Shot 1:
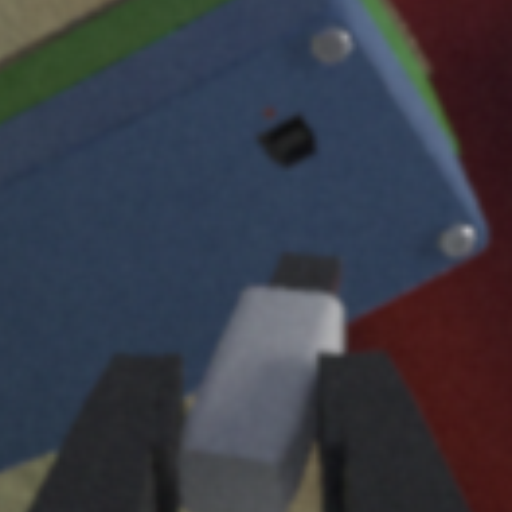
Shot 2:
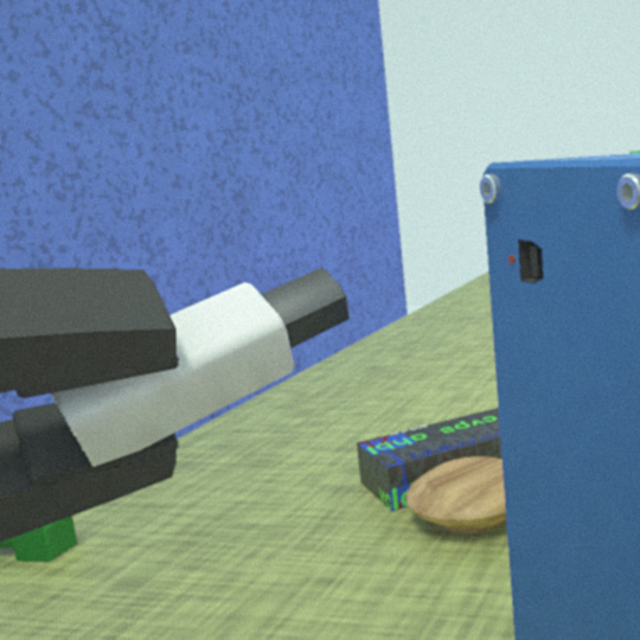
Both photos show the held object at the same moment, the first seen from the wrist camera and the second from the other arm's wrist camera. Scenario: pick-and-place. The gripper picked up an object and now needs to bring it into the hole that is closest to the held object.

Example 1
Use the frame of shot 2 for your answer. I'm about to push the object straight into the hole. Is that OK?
No. Tilt the object's rear end 16° toward the top of the picture and 3° to the near side, pivoting on its tip. Turn it 30° counterclockwise, as seen from its rear end. Move the object 3.5 mm to the far side. Then slide it straight in.
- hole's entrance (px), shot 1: [289, 143]
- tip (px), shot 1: [312, 274]
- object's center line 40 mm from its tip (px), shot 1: [236, 471]
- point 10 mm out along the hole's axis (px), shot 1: [291, 165]
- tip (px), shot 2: [337, 295]
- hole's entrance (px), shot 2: [530, 261]
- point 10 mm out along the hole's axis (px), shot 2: [490, 268]
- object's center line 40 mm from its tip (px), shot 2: [90, 412]
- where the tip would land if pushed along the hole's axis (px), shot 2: [541, 262]
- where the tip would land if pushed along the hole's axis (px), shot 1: [301, 158]
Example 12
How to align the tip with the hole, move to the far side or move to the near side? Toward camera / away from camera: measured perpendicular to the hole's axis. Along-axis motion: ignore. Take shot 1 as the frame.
near side
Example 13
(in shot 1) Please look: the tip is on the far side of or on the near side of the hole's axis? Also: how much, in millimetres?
far side, 3.0 mm
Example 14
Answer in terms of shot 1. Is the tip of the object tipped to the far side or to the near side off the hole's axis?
near side
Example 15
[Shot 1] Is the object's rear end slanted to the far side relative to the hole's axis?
yes
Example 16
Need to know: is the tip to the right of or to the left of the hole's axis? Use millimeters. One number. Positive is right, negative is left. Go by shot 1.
1.8
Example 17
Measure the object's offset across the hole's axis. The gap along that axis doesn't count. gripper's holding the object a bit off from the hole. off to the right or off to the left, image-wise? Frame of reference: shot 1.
to the right
